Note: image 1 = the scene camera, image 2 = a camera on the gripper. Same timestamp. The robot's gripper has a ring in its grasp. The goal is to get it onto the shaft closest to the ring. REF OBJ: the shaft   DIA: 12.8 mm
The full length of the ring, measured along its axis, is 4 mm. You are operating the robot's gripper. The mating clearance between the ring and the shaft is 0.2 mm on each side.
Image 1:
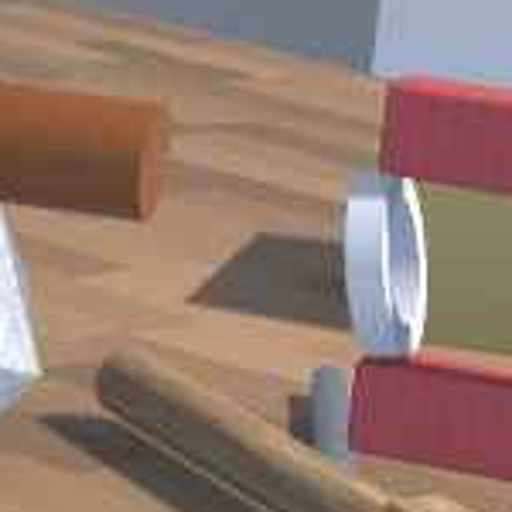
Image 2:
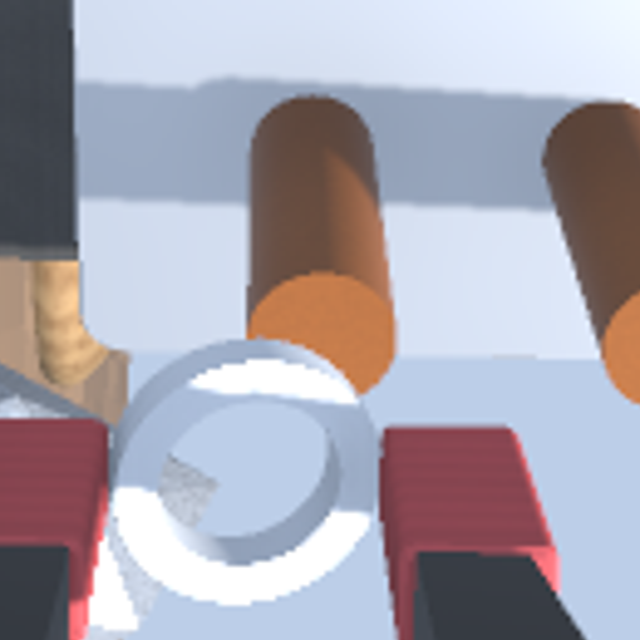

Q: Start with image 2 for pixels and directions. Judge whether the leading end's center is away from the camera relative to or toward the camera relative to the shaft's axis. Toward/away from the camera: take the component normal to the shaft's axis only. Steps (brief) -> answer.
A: Image 2: leading end at (239, 457), shaft at (321, 340)
Image 1: leading end at (366, 263), shaft at (155, 162)
Let g be the gap along the axis, d the offset away from image 2's camera, and s the offset to the right in image 2
s ≈ -6.6 mm
In image 2 it looks 8.1 mm out along the axis: 0.49 g + 0.87 d + 0.04 s = 8.1
In image 1 it looks 23.2 mm out along the axis: 0.98 g + 0.21 d - 0.05 s = 23.2
Solving: g = 24.2 mm, d = -4.0 mm
Final answer: toward
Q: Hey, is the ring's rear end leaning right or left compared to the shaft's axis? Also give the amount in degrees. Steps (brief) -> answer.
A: Leading end at (239, 457)
10 mm back along its center line: (268, 528)
If it were straight, that would be at (237, 537)
The difference has a component of 31.8 px right
At about 14.72 px/mm, that's 31.8 / 14.72 = 2.2 mm
Its rear end leans asin(2.2 / 10) = 13° that way, so its leading end points left
Final answer: right, 13°
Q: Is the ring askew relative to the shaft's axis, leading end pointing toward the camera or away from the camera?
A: away
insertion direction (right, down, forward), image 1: [-0.99, -0.12, 0.08]
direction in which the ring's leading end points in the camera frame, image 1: [-0.99, 0.09, 0.14]
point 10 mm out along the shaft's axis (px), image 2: (325, 401)
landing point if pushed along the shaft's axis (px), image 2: (242, 299)
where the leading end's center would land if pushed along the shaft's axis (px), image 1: (139, 232)
